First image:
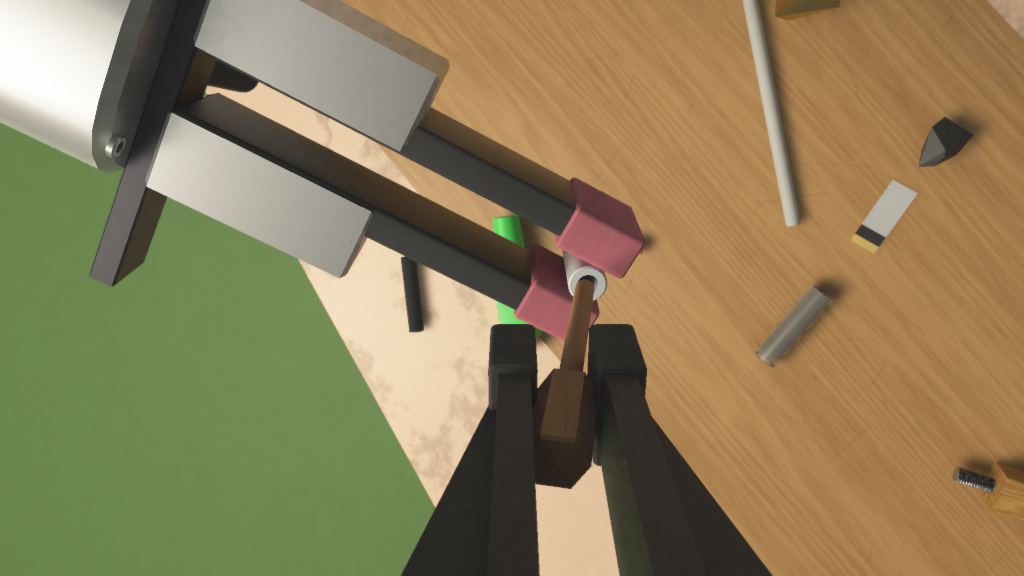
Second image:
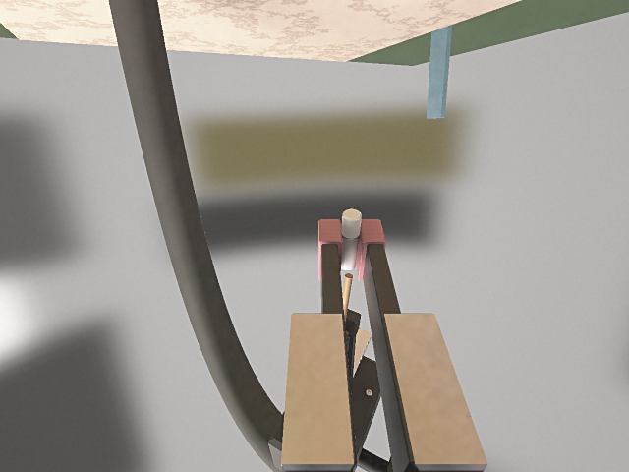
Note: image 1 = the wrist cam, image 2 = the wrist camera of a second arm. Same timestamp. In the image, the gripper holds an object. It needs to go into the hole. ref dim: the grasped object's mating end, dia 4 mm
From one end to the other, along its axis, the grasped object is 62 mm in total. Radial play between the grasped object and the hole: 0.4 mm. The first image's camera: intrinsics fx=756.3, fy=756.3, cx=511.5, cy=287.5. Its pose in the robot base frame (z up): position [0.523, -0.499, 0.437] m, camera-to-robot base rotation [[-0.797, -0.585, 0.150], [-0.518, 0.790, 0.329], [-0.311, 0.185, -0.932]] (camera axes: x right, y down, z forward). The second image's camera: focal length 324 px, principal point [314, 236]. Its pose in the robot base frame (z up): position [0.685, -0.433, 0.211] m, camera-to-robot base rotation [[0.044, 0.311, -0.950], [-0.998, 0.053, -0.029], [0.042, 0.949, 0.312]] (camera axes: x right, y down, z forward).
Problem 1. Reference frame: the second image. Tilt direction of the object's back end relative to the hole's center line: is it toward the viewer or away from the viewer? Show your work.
Tip at [349, 275]
20 mm back along its center line: [344, 304]
If it were straight, that would be at [346, 300]
The difference has a component of 4.3 px toward the viewer
At about 1.44 px/mm, that's 4.3 / 1.44 = 3.0 mm
Its back end leans asin(3.0 / 20) = 9° that way, so its tip points away from the viewer
=> toward
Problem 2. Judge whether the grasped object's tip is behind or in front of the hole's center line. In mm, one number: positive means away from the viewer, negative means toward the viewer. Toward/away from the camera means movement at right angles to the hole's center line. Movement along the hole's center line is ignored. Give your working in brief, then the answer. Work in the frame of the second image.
The second image: tip at [349, 275], hole at [347, 265]
The first image: tip at [584, 287], hole at [587, 285]
Let g be the gap along the axis, d the offset away from the second image's camera, and s the offset to the right in the second image
s ≈ 1.4 mm
In the second image it looks 5.3 mm out along the axis: 0.71 g - 0.71 d = 5.3
In the first image it looks 0.4 mm out along the axis: 0.42 g + 0.5 d - 0.76 s = 0.4
Solving: g = 5.6 mm, d = -1.8 mm
=> -1.8
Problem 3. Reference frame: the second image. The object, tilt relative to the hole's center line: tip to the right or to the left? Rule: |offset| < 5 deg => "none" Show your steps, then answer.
Tip at [349, 275]
20 mm back along its center line: [344, 304]
If it were straight, that would be at [346, 300]
The difference has a component of 1.4 px to the left
At about 1.83 px/mm, that's 1.4 / 1.83 = 0.8 mm
Its back end leans asin(0.8 / 20) = 2° that way, so its tip points to the right
=> none
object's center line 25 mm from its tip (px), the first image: [575, 342]
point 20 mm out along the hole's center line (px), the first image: [597, 326]
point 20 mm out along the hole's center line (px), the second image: [344, 290]
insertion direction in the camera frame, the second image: [0.00, -0.76, -0.65]
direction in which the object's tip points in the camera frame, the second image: [0.06, -0.85, -0.53]
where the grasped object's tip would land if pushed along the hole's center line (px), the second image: [349, 267]
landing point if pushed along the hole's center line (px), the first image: [582, 277]
